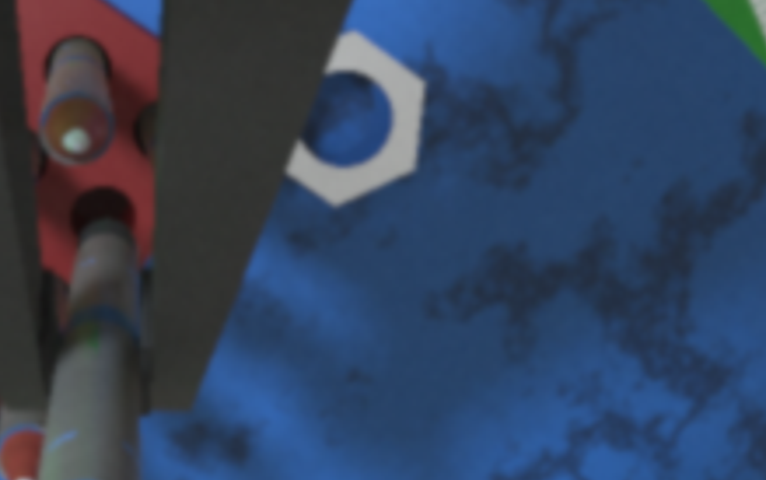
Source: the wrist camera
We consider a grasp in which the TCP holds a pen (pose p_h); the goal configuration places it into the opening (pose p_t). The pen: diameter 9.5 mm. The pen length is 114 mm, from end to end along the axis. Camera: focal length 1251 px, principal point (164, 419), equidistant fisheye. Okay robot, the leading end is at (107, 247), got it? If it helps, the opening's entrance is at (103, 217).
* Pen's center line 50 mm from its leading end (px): (99, 346)
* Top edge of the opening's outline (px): (102, 185)
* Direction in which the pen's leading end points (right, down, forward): [-0.02, -0.37, 0.93]
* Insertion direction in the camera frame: [-0.07, -0.37, 0.93]
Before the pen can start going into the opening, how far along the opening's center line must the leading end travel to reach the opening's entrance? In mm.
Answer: Can't tell exactly when looking along the axis: about 25 to 49 mm. A look from the side would settle it.
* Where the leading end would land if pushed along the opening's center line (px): (102, 197)
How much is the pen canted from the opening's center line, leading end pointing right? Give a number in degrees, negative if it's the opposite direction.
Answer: 2
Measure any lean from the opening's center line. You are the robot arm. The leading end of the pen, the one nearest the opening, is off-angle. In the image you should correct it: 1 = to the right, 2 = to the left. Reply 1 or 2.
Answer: 2
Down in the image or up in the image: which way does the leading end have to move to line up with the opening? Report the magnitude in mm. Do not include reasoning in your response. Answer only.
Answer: Down, 4.0 mm
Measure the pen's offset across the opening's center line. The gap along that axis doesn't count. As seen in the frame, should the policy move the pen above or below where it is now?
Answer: Below
